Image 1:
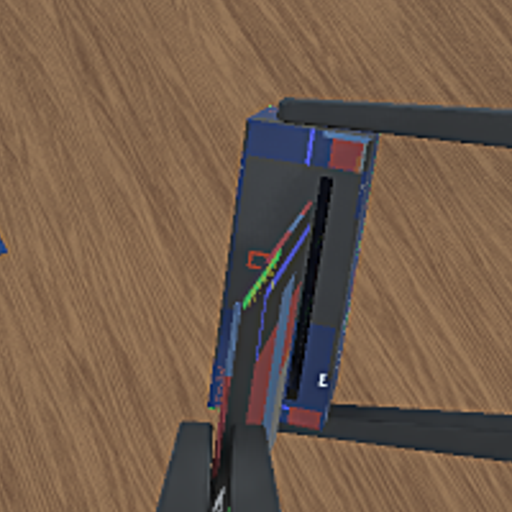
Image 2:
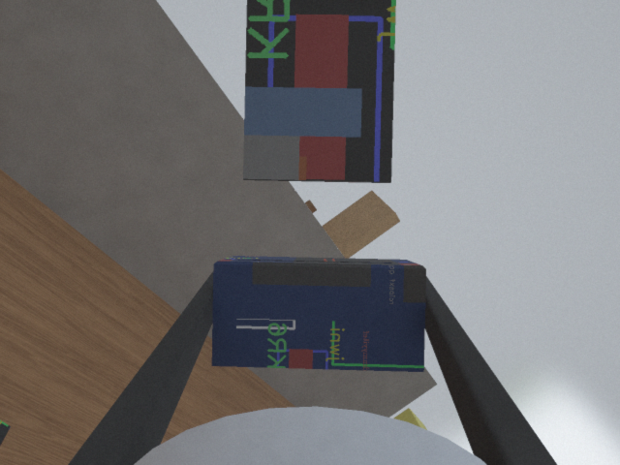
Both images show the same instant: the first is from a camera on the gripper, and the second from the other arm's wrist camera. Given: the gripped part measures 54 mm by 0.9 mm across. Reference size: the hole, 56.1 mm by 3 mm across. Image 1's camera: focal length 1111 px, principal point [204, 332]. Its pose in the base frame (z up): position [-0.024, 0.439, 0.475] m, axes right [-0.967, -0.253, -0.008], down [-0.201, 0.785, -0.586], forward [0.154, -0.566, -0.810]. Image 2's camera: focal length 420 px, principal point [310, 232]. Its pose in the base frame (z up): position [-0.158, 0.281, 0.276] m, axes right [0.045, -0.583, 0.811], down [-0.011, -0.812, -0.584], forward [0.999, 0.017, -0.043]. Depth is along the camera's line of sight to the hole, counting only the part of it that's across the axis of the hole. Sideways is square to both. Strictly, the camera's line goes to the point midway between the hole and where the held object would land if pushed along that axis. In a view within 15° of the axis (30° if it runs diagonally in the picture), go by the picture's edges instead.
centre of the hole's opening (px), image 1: [308, 292]
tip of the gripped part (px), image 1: [292, 323]
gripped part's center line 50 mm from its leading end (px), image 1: [254, 399]
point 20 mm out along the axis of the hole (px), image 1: [298, 313]
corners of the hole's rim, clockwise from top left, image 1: [320, 176], [333, 178], [297, 401], [285, 398]
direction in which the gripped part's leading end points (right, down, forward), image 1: [0.21, -0.27, 0.94]
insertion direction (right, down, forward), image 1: [0.21, -0.28, 0.94]
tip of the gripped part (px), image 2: [316, 181]
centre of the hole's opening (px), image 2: [314, 261]
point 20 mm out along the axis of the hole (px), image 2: [315, 206]
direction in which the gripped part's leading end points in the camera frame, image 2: [-0.02, 1.00, 0.01]
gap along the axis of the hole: 29 mm
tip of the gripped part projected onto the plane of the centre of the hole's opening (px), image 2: [315, 261]
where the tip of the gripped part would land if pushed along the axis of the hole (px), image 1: [308, 291]
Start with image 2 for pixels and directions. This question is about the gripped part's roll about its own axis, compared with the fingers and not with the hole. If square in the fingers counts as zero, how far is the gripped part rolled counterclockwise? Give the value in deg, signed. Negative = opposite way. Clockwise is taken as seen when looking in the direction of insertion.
-5
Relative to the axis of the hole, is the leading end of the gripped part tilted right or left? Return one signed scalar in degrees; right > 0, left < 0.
0
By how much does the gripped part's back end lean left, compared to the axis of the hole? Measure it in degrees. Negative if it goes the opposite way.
0
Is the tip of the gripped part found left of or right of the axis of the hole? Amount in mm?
0 mm
